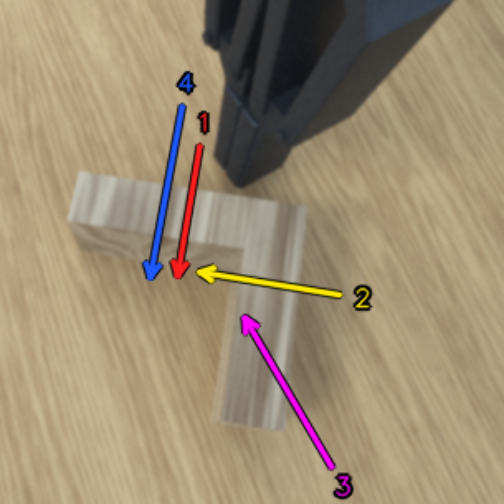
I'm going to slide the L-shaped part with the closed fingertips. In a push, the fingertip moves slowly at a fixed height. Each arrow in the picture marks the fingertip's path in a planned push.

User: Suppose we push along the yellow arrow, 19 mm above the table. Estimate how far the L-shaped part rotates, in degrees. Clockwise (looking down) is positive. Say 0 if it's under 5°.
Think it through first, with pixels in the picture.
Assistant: The push goes from (339, 294) to (199, 272).
In the picture, it goes mostly left.
The center of mass is at (213, 275).
The push's line passes through the center of mass.
Pushing left, through the center of mass, slides it with almost no turn.
Answer: 0
